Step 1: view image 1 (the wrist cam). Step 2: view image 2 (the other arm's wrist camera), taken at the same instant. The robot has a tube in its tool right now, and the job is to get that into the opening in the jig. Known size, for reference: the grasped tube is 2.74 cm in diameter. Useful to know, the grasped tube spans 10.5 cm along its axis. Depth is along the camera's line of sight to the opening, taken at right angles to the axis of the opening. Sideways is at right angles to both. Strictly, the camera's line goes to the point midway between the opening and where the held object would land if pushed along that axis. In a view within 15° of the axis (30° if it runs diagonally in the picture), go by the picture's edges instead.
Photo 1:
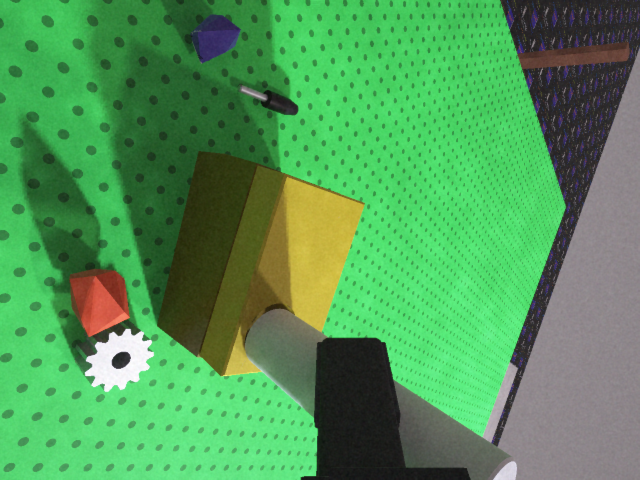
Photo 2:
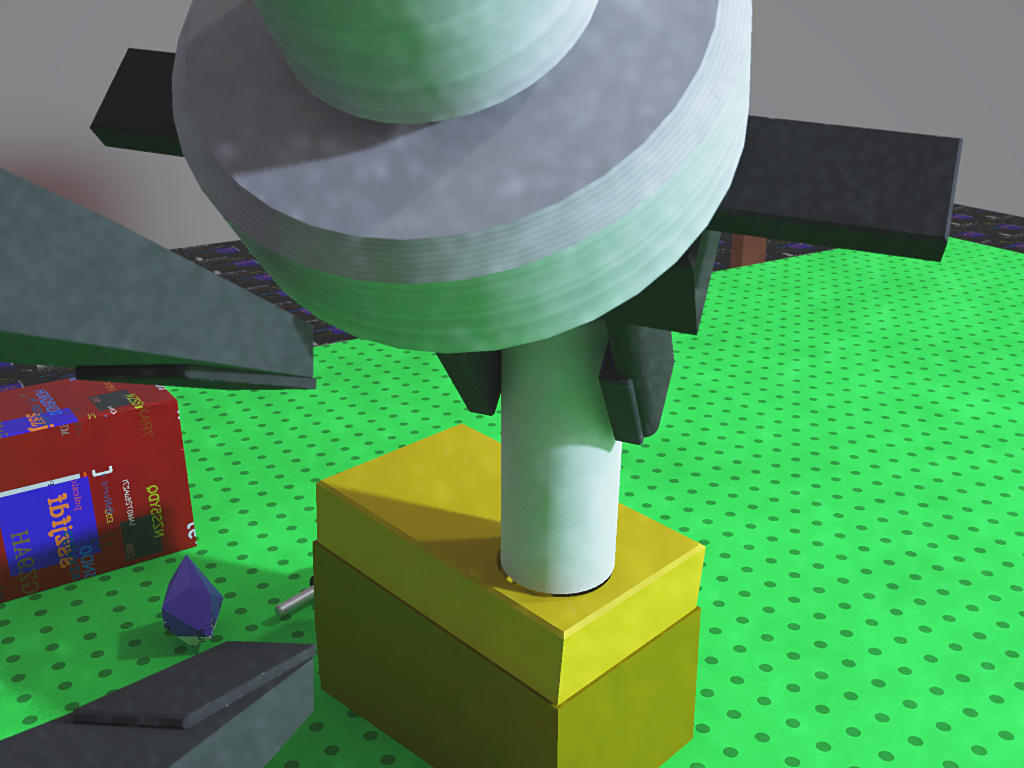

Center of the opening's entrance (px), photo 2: (554,562)
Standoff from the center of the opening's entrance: 2.0 mm
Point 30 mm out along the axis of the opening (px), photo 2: (564,453)
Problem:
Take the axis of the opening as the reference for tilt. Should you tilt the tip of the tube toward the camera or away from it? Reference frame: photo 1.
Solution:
toward
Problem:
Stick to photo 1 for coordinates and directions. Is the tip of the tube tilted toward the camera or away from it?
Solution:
away
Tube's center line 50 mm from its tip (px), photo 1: (349,396)
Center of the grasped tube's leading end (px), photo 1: (271,337)
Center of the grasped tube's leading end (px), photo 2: (557,558)
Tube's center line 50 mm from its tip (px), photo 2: (563,371)
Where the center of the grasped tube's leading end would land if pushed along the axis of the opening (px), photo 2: (556,565)
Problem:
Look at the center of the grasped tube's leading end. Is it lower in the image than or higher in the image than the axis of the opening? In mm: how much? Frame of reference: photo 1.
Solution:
Lower, 1.6 mm
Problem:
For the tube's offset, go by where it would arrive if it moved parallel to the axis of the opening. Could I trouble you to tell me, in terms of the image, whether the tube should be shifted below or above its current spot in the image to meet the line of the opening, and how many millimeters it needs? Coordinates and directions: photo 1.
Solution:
Above, 1.6 mm
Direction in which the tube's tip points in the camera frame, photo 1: [-0.66, -0.27, 0.70]
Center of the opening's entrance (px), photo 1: (271,332)
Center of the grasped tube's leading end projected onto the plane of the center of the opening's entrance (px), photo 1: (269,335)
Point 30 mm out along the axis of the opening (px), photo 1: (315,364)
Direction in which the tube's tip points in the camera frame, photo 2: [-0.01, 0.89, 0.45]
